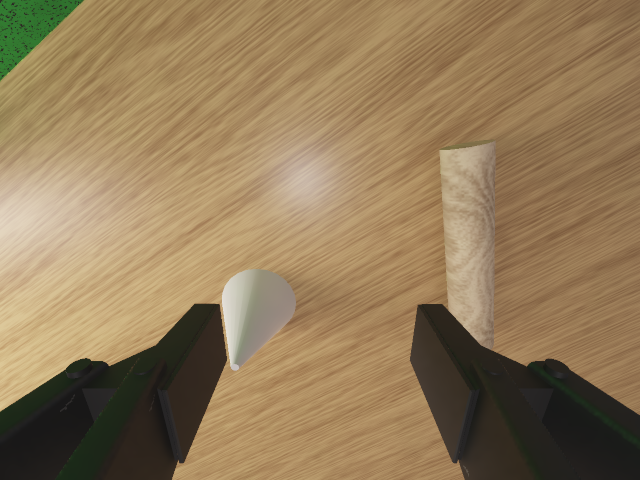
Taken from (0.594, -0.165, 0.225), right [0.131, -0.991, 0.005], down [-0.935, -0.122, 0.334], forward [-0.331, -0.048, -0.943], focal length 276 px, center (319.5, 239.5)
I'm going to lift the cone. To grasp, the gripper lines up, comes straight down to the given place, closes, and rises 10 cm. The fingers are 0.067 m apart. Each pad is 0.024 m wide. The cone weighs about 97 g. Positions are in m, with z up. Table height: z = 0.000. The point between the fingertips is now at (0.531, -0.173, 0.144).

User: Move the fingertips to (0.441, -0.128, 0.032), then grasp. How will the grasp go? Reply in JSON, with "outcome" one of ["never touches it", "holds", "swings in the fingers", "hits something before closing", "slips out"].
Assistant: {"outcome": "holds"}

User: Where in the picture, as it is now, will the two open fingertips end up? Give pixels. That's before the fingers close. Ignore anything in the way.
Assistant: (211, 328) and (291, 328)

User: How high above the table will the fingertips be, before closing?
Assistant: 0.032 m
